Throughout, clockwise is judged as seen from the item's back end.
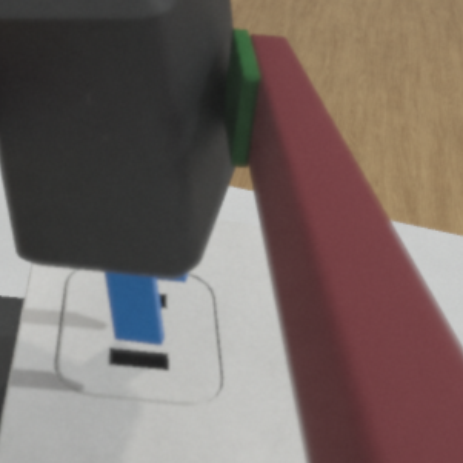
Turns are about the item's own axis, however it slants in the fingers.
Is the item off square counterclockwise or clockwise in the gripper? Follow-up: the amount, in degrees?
15.9° clockwise
